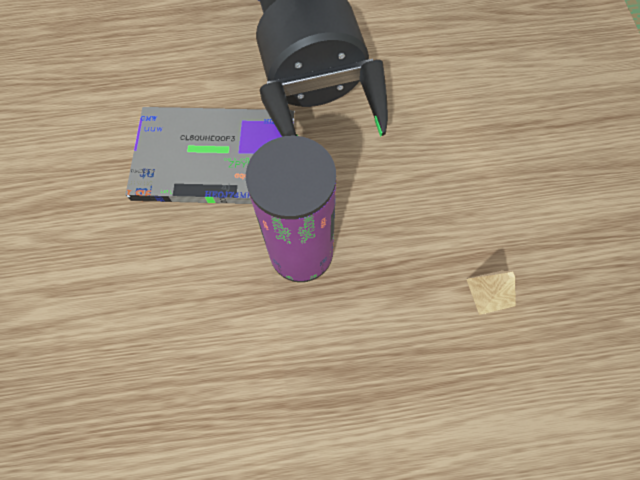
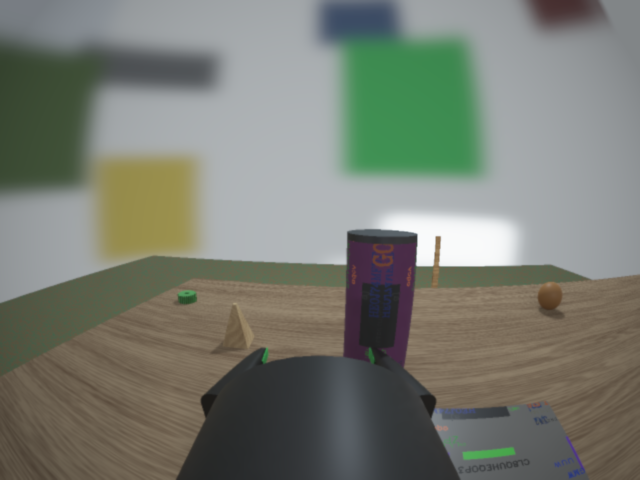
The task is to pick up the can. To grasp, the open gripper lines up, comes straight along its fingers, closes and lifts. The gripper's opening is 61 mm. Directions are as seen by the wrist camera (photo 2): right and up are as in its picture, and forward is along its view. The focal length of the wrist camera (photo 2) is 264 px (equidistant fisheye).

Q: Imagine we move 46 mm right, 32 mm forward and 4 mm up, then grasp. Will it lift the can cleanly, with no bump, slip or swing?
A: No.

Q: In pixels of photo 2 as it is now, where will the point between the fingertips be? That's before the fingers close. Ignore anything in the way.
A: (382, 328)

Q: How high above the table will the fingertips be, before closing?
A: 67 mm

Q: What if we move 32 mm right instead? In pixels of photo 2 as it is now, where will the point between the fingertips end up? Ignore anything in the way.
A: (371, 351)

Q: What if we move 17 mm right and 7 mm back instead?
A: (348, 357)

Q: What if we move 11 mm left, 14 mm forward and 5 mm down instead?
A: (302, 350)

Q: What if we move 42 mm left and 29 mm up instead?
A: (246, 306)

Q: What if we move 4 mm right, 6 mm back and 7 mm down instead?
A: (325, 367)

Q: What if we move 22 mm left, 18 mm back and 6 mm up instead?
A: (277, 355)

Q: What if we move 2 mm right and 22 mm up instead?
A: (322, 318)

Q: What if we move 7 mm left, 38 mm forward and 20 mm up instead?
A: (309, 305)
